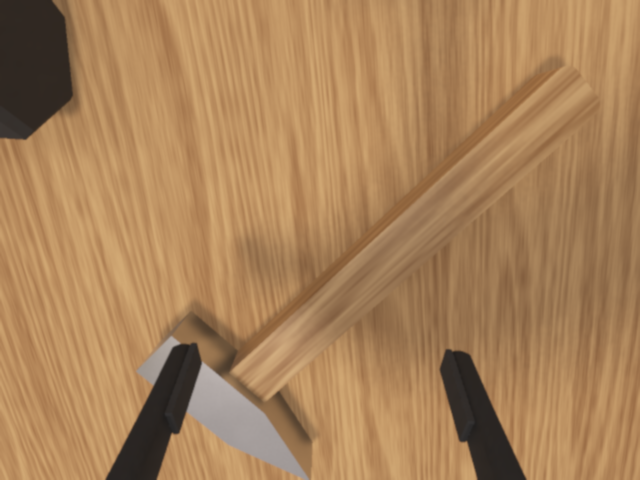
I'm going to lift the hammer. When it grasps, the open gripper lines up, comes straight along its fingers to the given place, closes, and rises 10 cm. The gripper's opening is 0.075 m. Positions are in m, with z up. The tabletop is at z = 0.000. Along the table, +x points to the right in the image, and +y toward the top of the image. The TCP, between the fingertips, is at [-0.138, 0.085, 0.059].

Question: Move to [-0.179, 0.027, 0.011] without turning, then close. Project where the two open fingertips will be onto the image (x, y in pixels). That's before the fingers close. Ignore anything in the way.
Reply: [158, 403] and [316, 407]

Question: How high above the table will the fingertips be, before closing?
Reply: 0.011 m

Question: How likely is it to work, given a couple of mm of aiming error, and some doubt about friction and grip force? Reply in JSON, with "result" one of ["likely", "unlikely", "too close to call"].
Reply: {"result": "likely"}

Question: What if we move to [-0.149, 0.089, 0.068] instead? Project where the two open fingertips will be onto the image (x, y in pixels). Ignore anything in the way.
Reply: [153, 358] and [416, 365]

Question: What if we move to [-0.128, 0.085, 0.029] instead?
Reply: [252, 310] and [446, 315]

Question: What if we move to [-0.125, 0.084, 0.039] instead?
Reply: [254, 323] and [462, 328]

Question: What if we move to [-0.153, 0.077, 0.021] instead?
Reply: [197, 319] and [378, 323]

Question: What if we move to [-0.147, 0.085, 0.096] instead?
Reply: [109, 444] and [453, 453]

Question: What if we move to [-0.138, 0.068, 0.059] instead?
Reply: [204, 399] and [437, 405]
